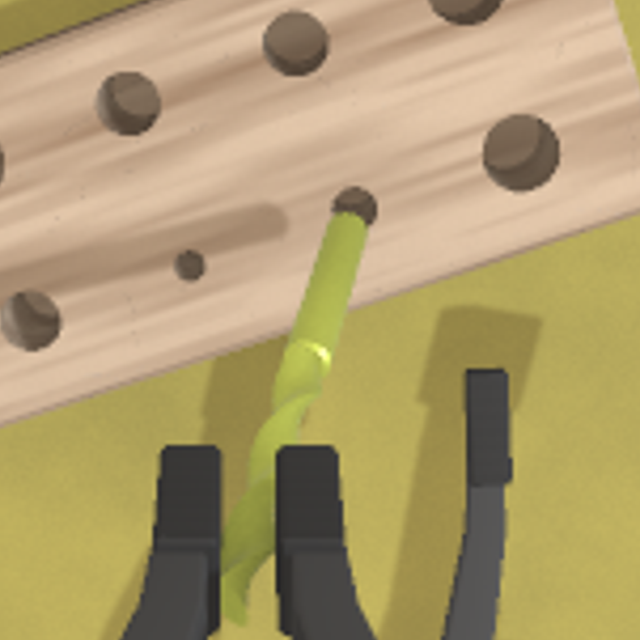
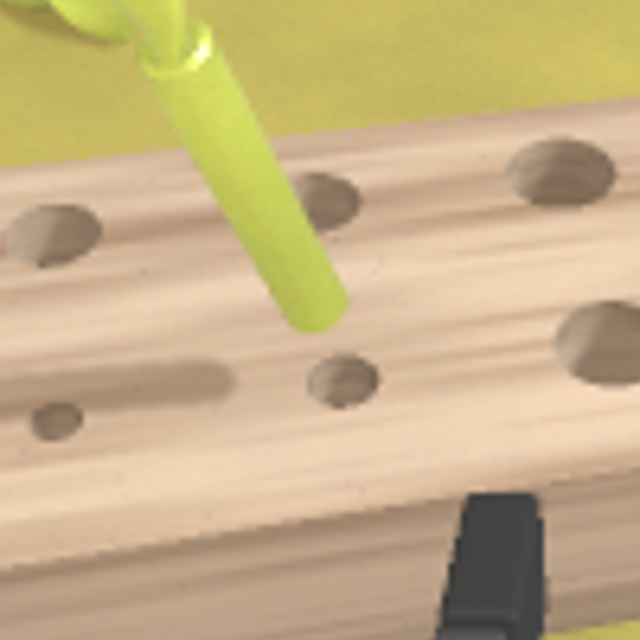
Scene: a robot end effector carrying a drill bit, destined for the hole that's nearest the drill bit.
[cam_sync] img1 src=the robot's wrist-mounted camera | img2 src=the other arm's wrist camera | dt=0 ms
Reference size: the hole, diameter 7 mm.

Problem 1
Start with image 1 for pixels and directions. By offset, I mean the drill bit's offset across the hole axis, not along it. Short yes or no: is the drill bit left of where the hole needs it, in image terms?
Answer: Yes

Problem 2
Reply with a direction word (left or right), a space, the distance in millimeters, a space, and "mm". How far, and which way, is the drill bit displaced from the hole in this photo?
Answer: left 1.3 mm

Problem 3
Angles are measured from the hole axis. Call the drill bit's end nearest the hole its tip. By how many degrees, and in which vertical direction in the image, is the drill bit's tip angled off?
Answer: 14° up

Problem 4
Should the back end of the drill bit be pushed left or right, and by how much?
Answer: Right, 9°

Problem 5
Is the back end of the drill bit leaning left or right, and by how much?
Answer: Left, 9°

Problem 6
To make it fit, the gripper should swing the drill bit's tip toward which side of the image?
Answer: Left
